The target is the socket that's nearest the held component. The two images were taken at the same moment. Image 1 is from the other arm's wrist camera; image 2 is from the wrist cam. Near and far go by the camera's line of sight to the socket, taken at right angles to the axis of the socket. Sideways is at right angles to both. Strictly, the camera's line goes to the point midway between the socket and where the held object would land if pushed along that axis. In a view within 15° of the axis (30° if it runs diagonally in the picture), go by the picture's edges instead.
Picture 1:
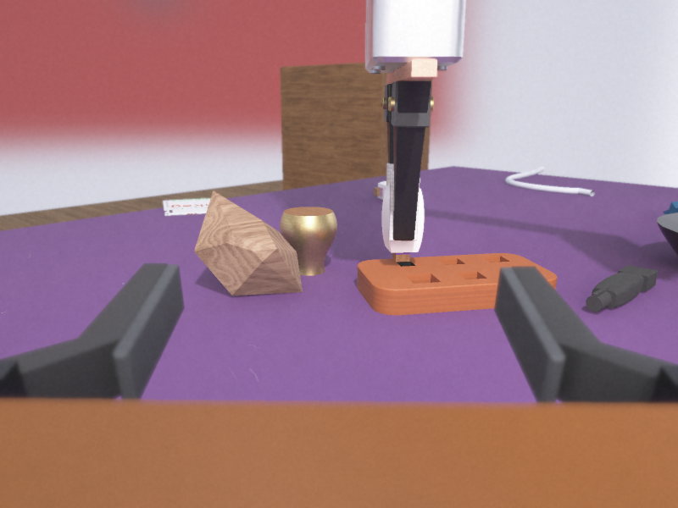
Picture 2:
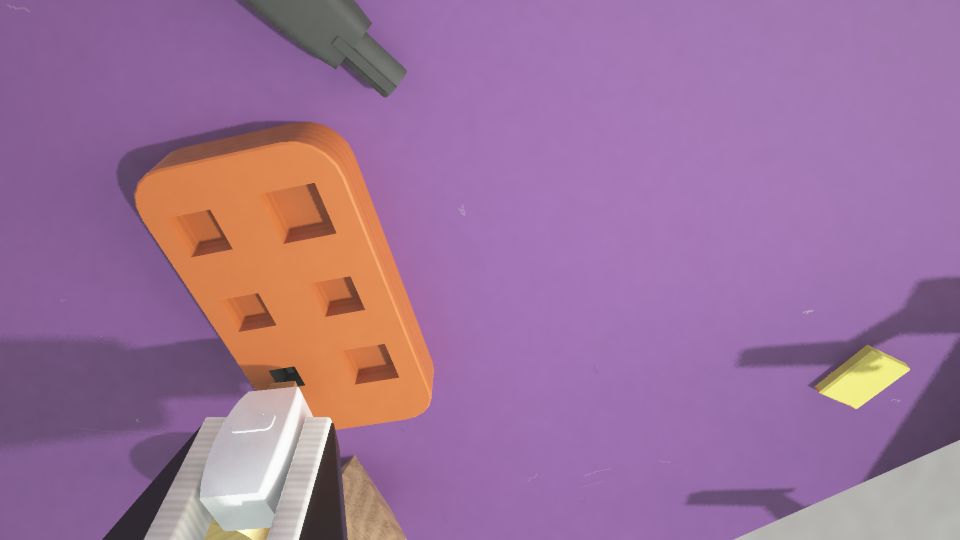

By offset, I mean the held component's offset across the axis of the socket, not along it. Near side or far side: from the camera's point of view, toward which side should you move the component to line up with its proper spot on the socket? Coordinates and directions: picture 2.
Near side
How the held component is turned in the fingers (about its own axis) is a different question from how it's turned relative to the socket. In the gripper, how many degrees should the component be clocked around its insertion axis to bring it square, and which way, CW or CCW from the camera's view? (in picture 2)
8° CW
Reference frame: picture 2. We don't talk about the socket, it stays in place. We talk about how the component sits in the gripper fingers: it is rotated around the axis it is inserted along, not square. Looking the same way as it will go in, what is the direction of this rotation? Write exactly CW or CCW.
CCW
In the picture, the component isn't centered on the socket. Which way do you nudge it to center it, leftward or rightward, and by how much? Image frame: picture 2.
Leftward, 1.2 mm
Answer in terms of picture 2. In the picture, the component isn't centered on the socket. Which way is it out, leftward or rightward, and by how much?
Rightward, 1.2 mm
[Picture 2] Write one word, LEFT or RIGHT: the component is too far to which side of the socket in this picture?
RIGHT
